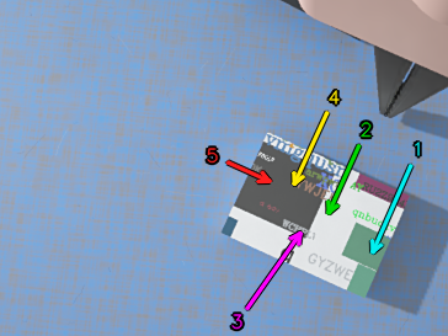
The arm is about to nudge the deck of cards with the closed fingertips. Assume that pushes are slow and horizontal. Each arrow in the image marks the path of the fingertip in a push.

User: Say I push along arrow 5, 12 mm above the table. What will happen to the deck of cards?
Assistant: It slides along with almost no turn.
